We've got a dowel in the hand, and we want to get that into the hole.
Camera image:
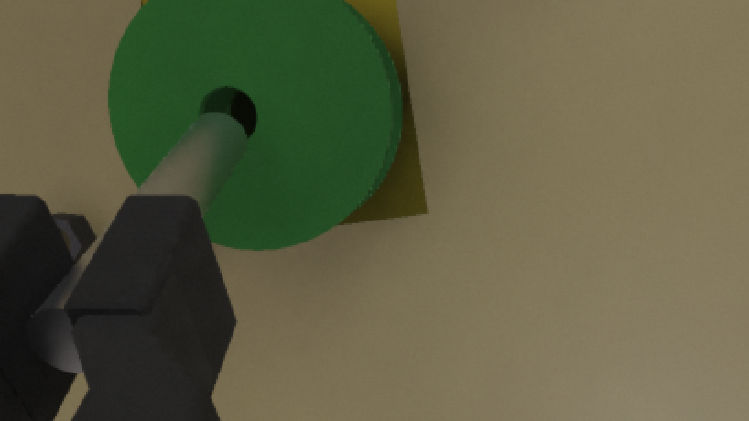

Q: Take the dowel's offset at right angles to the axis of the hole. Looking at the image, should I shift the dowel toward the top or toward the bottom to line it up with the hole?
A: Shift it toward the top of the image.
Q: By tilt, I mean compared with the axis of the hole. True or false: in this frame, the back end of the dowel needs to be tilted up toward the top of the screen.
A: True
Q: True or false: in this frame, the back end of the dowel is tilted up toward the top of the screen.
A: False
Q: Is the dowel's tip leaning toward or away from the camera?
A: It's leaning toward the camera.
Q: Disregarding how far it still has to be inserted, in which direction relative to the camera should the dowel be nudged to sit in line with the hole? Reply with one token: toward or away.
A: away
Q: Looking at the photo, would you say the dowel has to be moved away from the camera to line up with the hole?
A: Yes
